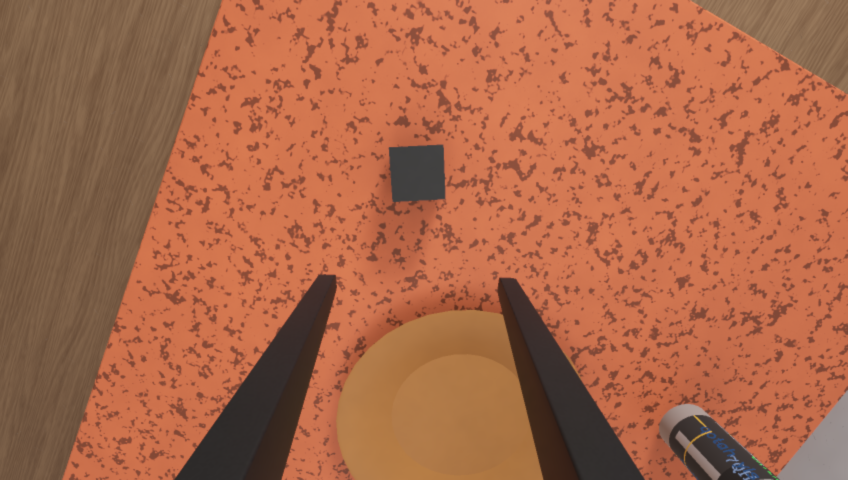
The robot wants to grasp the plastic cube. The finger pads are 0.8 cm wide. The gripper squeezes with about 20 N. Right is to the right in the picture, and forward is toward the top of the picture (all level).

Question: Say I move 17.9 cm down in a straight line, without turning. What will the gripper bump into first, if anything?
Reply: The table
